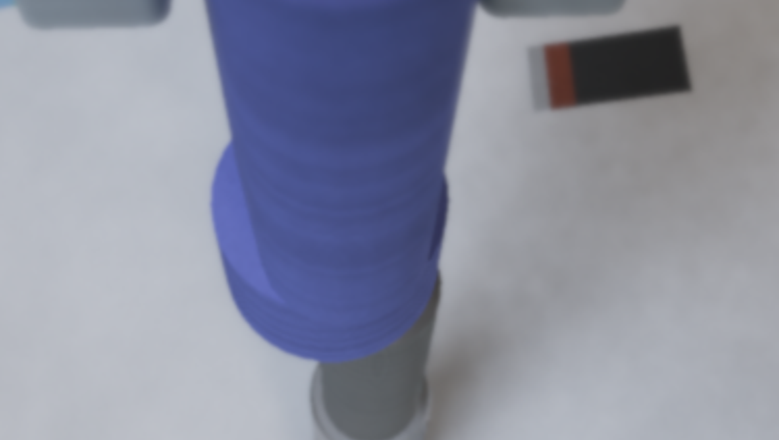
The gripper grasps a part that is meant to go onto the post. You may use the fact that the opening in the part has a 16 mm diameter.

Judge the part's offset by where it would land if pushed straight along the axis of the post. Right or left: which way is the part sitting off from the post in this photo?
left
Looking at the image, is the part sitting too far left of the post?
Yes
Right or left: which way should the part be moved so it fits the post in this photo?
right
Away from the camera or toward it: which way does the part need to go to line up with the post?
away
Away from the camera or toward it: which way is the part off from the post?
toward
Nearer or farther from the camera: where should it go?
farther
